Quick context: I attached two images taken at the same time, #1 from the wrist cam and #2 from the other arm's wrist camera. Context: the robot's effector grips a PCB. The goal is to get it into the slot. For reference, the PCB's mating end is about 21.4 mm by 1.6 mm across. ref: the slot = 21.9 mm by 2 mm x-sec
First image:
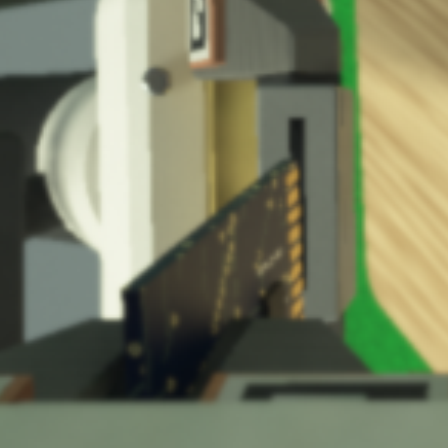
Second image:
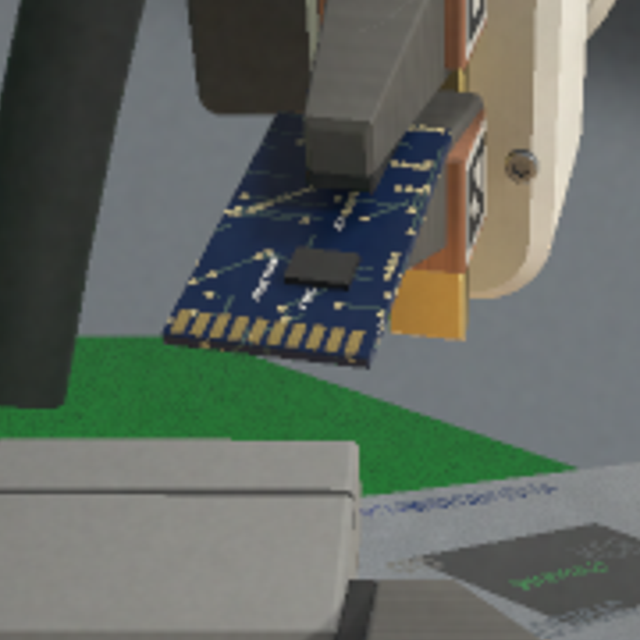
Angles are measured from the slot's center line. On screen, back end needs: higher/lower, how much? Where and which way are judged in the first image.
Higher, 11°
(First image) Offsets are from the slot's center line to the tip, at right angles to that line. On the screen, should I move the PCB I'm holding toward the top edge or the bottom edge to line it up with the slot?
top
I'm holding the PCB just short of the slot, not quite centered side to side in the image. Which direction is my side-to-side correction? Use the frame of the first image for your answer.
Leftward.
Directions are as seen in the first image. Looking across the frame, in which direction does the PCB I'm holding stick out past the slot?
To the right.
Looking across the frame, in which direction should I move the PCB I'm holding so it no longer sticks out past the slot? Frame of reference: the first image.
To the left.
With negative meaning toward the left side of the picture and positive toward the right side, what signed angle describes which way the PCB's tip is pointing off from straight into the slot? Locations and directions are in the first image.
+8°
